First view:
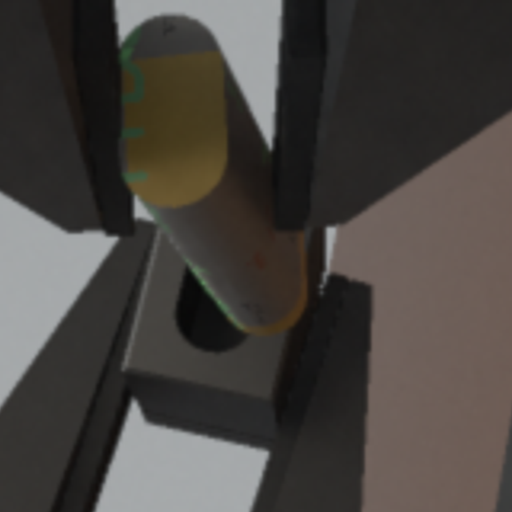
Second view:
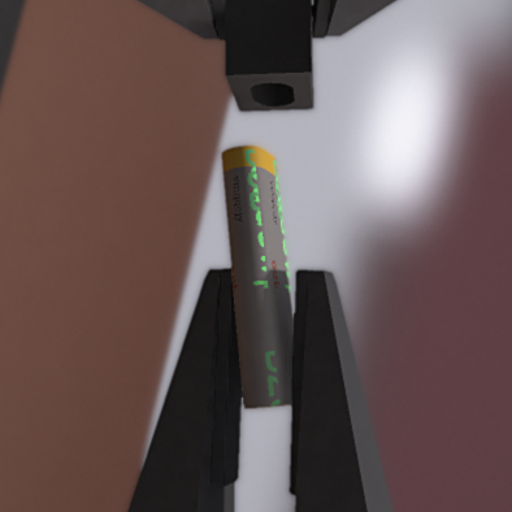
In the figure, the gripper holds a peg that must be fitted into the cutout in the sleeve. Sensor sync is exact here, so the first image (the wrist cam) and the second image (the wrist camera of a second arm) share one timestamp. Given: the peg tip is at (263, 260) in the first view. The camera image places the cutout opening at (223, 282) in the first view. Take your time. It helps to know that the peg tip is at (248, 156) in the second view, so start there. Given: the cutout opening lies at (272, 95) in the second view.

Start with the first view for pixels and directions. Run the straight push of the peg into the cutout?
Not yet. Tilt the peg's tail end 7 degrees right, pivoting on its tip. Roll it 17 degrees clockwise, as seen from its tail end. Shift the peg 4 mm left and 2 mm farther from the camera. Then guide it straight in.
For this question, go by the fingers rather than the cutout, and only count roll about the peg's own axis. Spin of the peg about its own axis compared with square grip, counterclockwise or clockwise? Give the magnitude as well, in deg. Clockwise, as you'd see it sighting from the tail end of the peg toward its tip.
Counterclockwise, 2 degrees
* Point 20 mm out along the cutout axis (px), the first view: (208, 212)
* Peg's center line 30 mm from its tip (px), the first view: (198, 155)
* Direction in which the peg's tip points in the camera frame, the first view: [0.16, 0.11, 0.98]
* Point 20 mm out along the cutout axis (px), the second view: (274, 212)
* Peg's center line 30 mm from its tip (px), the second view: (267, 340)
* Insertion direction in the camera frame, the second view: [-0.01, -0.97, 0.23]
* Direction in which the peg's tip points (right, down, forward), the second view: [-0.10, -0.95, 0.30]
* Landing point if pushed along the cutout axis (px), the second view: (248, 95)
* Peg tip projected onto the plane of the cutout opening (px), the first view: (267, 294)
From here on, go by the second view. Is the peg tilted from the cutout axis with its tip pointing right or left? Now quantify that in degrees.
Left, 5 degrees
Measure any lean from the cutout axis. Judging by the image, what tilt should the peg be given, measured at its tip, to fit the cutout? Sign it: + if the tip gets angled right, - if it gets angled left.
5°
